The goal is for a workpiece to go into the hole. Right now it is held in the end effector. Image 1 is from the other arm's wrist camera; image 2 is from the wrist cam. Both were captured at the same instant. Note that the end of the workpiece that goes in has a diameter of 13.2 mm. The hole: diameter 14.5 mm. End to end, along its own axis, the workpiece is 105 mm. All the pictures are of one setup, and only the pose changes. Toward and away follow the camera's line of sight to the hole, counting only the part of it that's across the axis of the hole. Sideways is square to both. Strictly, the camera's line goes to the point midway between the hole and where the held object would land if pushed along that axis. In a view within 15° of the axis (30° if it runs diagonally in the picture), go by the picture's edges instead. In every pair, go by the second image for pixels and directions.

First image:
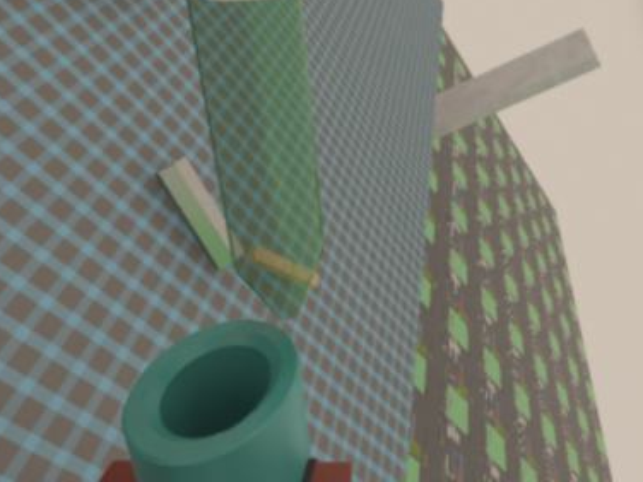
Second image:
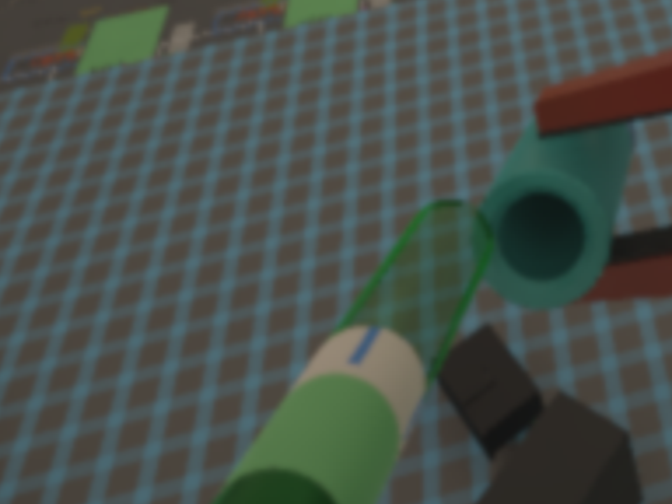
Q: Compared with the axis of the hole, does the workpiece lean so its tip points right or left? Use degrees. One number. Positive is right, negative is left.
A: -1

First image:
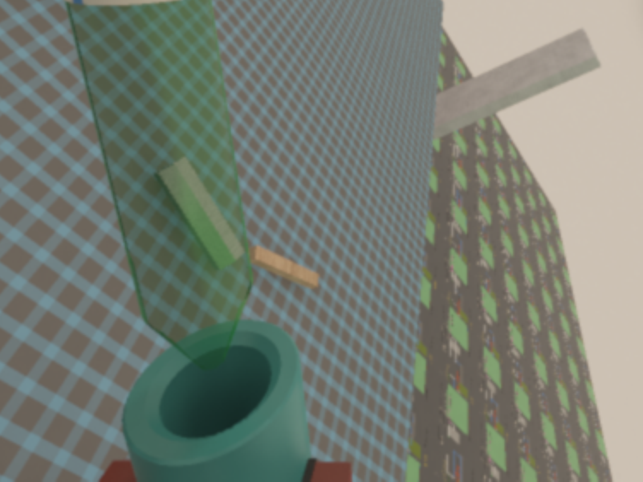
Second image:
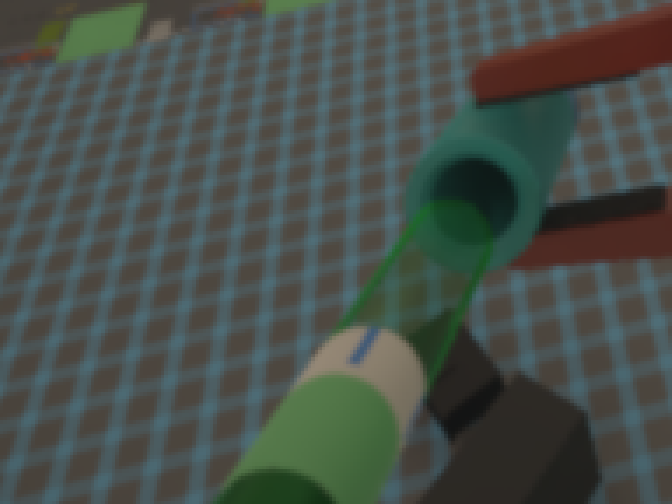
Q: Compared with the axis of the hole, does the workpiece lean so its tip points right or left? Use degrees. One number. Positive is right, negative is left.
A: 0
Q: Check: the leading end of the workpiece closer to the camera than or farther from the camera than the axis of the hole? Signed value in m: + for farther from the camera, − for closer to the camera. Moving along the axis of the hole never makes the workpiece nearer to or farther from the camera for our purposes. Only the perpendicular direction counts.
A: 0.0000

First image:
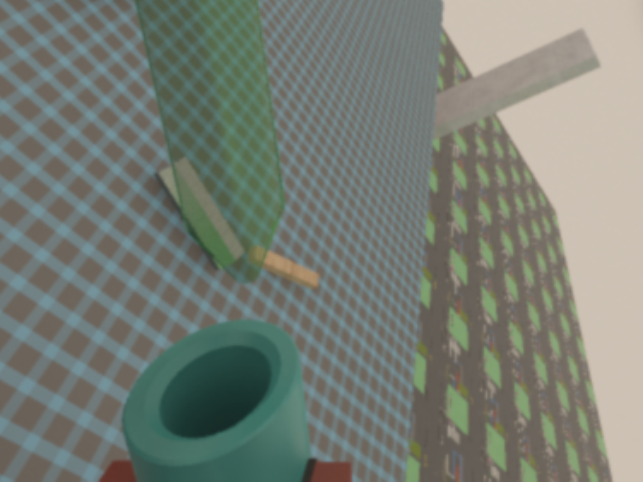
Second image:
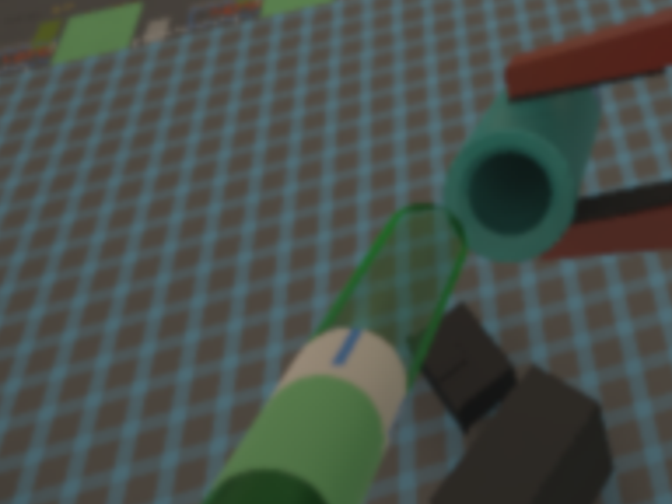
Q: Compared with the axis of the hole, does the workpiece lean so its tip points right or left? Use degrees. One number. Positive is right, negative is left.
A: -2

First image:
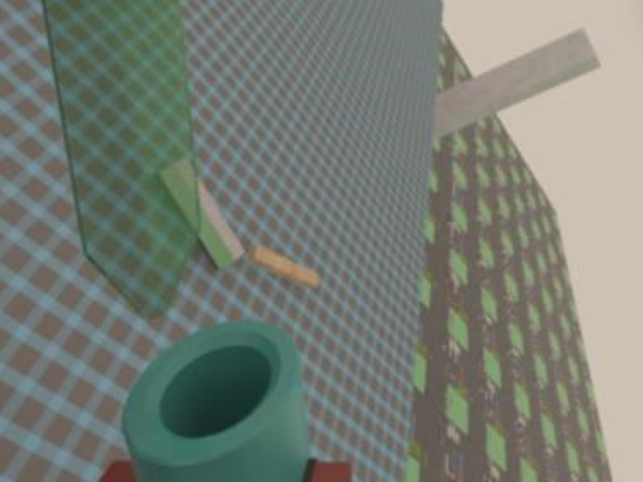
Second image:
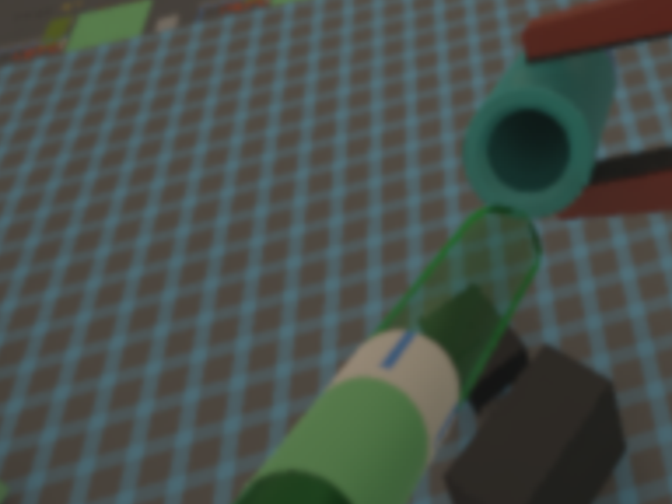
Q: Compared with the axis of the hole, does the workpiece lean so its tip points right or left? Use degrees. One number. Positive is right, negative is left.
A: 5
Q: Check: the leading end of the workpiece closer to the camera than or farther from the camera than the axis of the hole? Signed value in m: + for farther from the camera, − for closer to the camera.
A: 0.0061

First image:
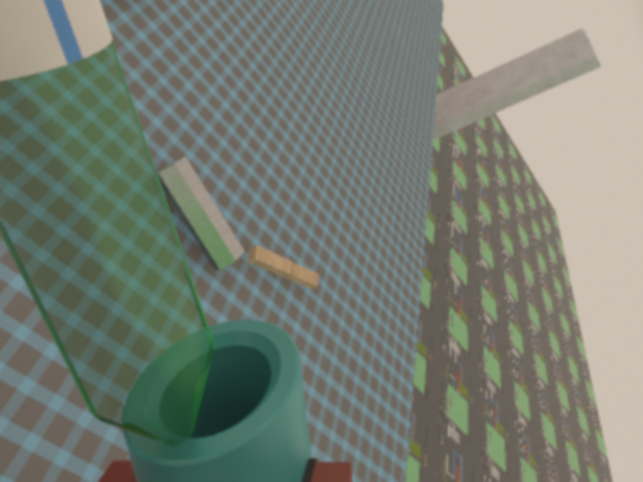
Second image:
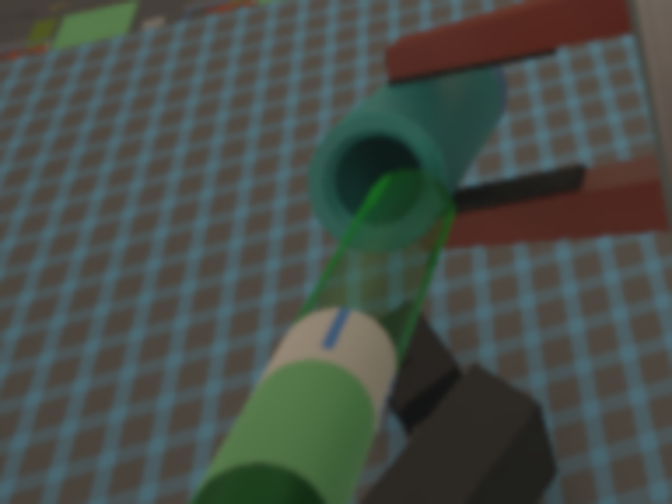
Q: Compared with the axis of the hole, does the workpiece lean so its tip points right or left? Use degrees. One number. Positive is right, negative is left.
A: -4
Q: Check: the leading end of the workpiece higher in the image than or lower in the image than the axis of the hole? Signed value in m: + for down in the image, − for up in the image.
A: -0.0005

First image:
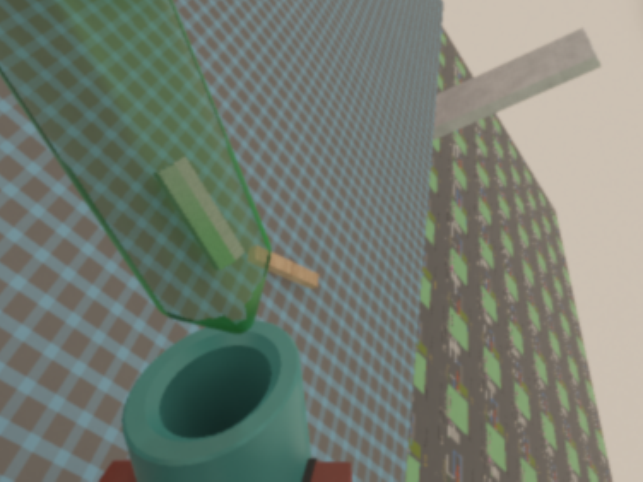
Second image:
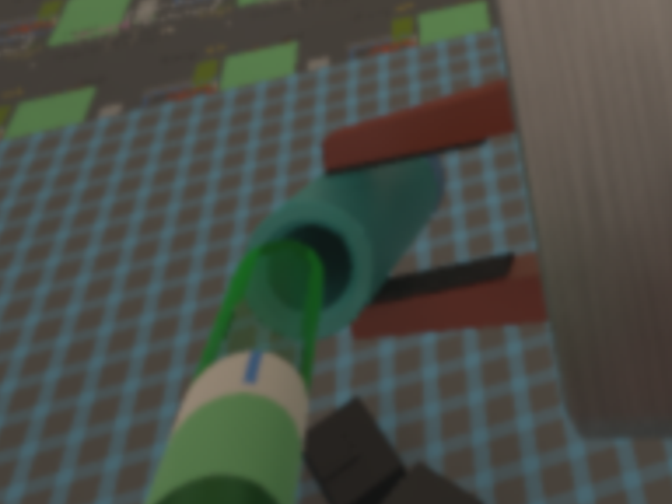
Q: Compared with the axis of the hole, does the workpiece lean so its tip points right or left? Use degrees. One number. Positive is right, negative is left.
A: -16
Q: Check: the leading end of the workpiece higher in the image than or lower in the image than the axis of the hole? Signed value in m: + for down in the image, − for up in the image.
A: -0.0061
